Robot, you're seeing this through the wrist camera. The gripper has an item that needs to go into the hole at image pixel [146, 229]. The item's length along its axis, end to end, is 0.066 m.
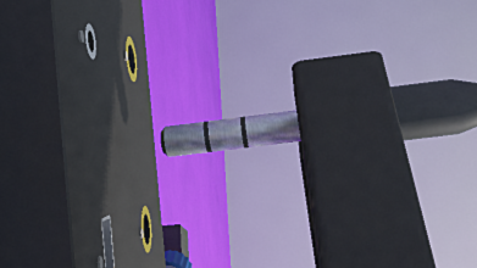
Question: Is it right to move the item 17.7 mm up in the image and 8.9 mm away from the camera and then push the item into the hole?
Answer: Not yet. That move goes the wrong way. Shift the item 17.7 mm down in the image and 8.9 mm away from the camera. Then guide it straight in.
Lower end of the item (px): (162, 142)
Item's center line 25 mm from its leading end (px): (283, 127)
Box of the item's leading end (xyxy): [160, 131, 164, 152]
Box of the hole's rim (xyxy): [142, 213, 149, 244]
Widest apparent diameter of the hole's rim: 31 px
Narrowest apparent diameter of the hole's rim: 7 px
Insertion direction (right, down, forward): [-0.99, 0.10, 0.09]
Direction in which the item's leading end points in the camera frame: [-0.99, 0.13, 0.07]
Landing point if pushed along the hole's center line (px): (130, 145)
